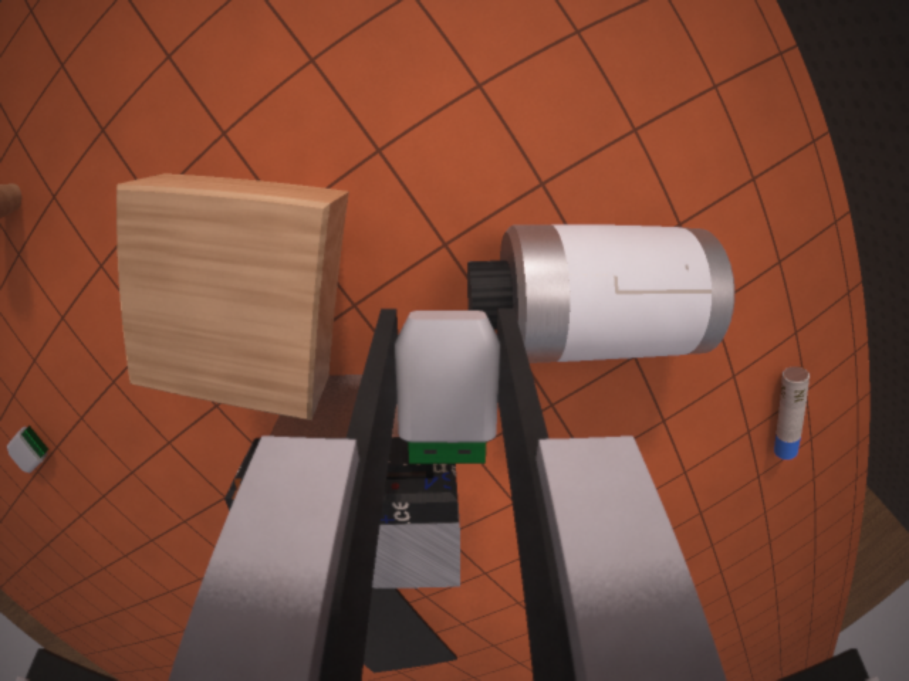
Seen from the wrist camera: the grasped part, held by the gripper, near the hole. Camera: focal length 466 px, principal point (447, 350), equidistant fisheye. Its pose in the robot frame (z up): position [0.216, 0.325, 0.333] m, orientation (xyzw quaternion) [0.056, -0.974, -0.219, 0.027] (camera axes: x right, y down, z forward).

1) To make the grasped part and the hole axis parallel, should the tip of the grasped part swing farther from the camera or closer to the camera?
Farther

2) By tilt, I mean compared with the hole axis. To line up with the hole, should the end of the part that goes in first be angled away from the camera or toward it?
away

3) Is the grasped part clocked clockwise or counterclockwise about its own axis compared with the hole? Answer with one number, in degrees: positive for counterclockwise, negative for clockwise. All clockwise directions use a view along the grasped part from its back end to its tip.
-2

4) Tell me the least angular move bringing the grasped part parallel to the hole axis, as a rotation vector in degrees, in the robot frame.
[-6, -1, 2]

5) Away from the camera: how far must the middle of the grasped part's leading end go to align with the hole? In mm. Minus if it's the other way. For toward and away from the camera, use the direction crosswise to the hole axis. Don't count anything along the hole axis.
+2.1

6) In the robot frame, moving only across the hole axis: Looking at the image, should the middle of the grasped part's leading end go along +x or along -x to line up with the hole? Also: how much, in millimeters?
+x, 12.7 mm

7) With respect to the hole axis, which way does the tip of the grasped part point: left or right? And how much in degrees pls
Left, 2°

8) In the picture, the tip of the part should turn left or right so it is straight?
right

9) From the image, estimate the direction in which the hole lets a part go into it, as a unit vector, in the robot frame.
[-0.14, 0.99, 0.00]
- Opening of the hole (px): (396, 471)
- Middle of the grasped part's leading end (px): (447, 458)
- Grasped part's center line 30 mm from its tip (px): (447, 341)
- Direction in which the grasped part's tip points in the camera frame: [0.00, 0.94, 0.33]
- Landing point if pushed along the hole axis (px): (447, 473)
